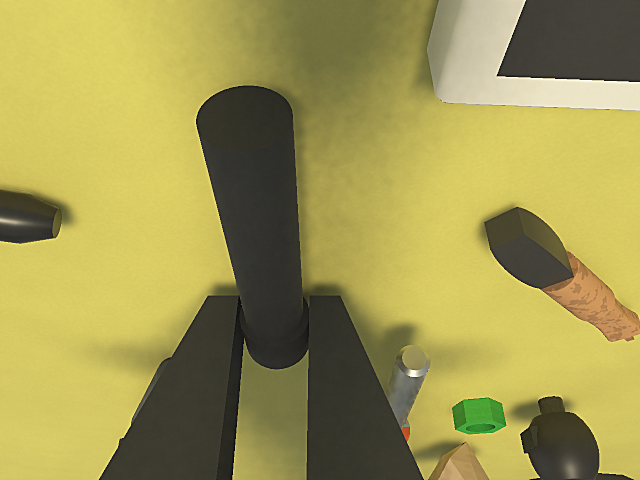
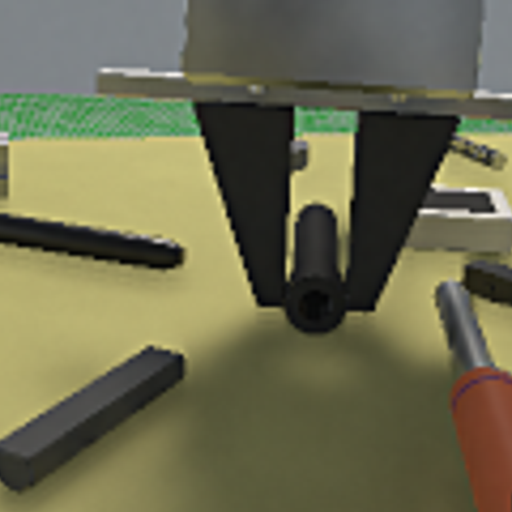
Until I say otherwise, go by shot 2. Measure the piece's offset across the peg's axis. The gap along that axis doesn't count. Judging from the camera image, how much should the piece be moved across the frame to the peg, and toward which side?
34 mm toward the right
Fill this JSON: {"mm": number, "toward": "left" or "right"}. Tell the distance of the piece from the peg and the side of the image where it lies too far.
{"mm": 34, "toward": "left"}
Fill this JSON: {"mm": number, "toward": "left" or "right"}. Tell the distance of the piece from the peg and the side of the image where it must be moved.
{"mm": 34, "toward": "right"}
